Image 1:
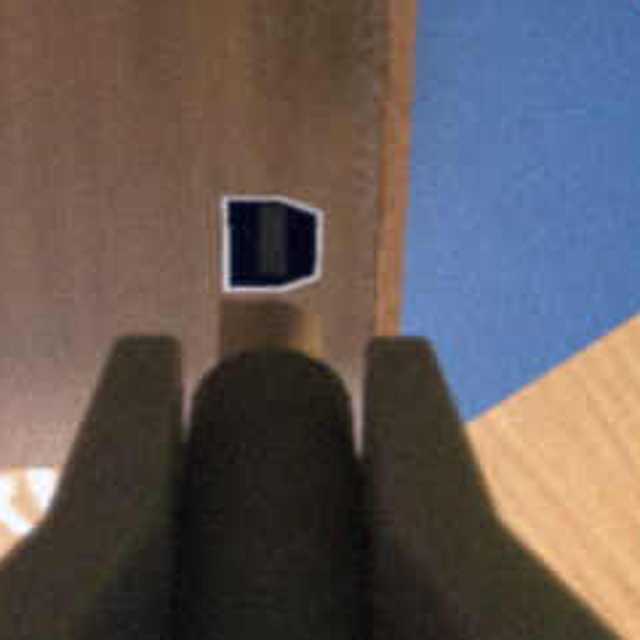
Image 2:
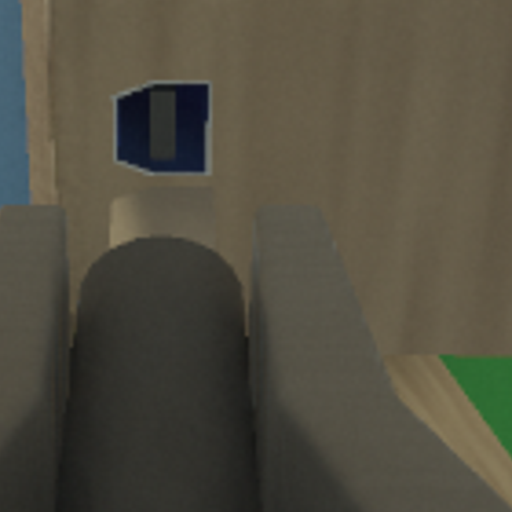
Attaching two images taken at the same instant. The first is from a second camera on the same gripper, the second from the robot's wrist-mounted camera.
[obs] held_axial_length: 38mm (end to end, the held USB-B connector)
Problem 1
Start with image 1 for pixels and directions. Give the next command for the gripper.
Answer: It's lined up and straight, so push it straight in.
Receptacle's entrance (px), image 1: [272, 244]
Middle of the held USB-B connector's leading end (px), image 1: [270, 345]
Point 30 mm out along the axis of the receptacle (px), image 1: [272, 448]
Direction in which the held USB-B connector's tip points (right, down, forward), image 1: [0.00, -0.49, 0.87]
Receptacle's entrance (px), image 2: [161, 129]
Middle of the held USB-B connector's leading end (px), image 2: [162, 231]
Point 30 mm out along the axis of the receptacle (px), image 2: [159, 340]
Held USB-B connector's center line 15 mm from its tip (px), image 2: [160, 354]
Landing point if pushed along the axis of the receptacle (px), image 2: [163, 128]
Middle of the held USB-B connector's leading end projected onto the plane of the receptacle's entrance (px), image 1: [270, 245]
